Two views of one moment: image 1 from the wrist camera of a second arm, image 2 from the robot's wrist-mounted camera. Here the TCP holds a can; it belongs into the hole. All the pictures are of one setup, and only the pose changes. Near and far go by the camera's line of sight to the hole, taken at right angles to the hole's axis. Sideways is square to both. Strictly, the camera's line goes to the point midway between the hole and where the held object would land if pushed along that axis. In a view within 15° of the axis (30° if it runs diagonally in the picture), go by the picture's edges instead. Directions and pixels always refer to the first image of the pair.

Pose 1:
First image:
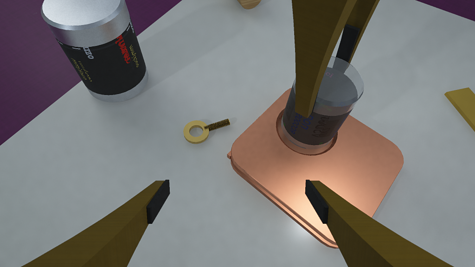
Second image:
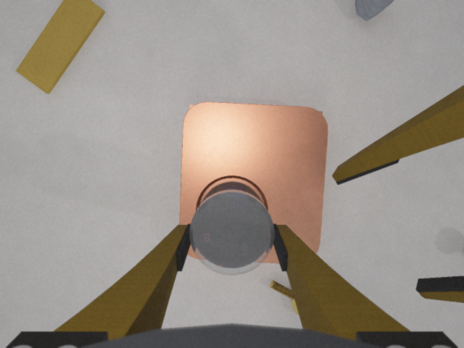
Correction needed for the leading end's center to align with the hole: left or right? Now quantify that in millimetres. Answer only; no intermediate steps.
0.0 mm
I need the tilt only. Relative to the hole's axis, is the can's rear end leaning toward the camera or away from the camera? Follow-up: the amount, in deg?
0°
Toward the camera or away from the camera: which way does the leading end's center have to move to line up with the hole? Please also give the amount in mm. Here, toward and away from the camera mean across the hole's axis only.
0.0 mm

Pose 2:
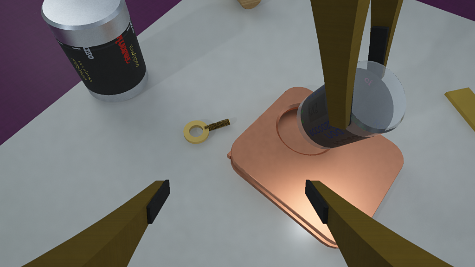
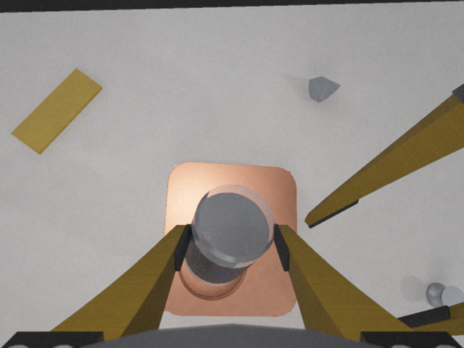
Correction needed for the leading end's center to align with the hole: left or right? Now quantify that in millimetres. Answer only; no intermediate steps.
left, 8.0 mm
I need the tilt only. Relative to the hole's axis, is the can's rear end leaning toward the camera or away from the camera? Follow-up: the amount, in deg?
toward, 11°
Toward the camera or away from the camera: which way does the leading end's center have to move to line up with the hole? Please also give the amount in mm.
away, 1.4 mm

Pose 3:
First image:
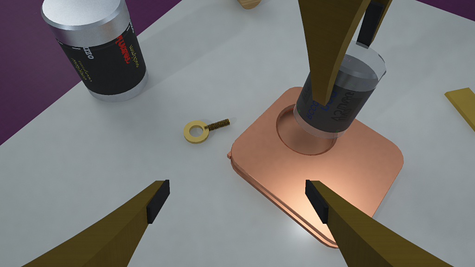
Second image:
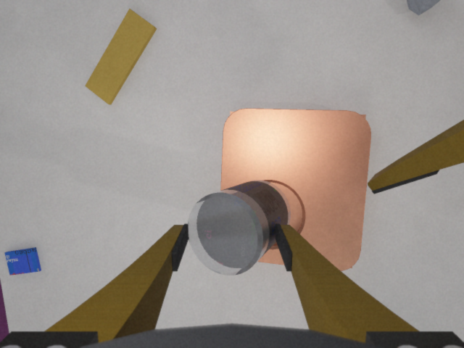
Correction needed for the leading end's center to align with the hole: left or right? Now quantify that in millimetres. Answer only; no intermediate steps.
left, 5.6 mm
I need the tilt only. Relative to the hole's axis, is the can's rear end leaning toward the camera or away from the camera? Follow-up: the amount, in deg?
away, 13°
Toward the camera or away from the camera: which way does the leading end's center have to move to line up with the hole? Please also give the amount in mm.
toward, 4.2 mm

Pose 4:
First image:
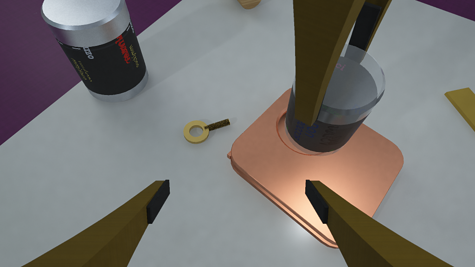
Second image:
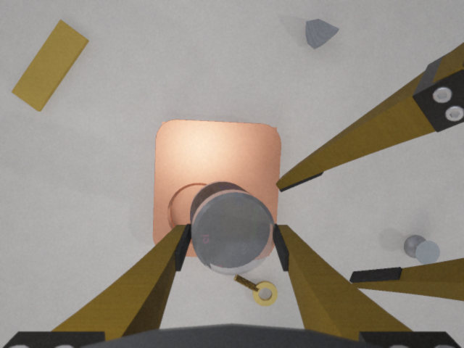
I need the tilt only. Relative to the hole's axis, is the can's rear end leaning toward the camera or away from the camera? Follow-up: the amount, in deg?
toward, 9°
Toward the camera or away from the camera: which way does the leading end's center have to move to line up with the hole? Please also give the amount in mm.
away, 20.0 mm

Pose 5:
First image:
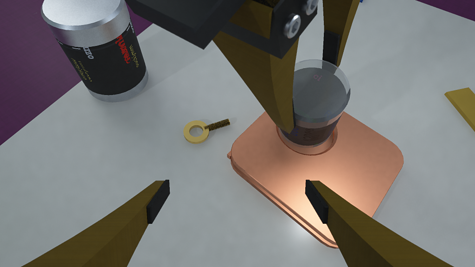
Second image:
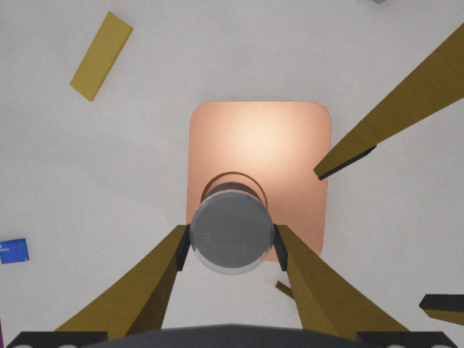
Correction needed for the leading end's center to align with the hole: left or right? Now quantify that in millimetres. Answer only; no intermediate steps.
right, 2.6 mm
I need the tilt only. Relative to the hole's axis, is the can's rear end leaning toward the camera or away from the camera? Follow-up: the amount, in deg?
toward, 16°
